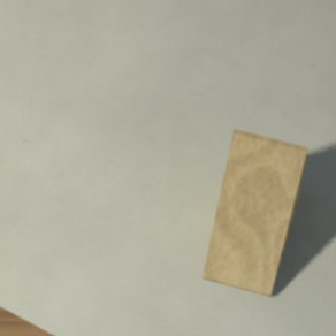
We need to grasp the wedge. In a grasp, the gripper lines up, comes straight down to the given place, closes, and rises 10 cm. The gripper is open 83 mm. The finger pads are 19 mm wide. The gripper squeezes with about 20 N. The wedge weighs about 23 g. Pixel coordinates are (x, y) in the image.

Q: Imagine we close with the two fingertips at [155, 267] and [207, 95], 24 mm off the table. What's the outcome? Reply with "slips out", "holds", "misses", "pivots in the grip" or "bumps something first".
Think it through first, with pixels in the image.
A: Way in: clear.
Between the pads: nothing. They close 8 mm to the side of it.
Answer: misses
